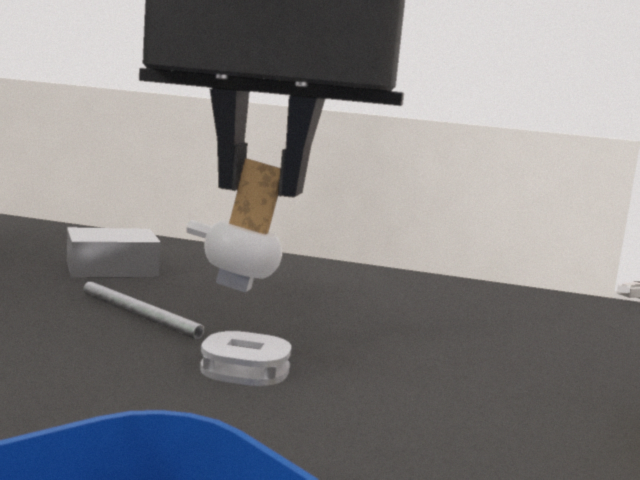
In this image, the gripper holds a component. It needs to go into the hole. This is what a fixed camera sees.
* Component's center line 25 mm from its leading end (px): [247, 233]
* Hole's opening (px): [245, 344]
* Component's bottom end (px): [233, 286]
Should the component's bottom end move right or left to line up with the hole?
Right
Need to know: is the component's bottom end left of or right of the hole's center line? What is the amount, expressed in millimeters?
7.4 mm left
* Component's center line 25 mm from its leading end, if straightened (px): [237, 231]
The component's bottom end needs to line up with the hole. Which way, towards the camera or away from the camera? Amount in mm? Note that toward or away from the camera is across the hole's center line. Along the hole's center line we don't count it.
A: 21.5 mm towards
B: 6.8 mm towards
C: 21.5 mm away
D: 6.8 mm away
B
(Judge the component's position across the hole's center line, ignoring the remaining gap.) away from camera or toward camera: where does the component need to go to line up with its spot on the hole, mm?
toward camera, 6.8 mm
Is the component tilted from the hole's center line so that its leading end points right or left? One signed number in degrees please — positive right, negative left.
-10
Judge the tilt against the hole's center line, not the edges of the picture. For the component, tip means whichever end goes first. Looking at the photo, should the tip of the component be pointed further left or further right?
It should be pointed further right.
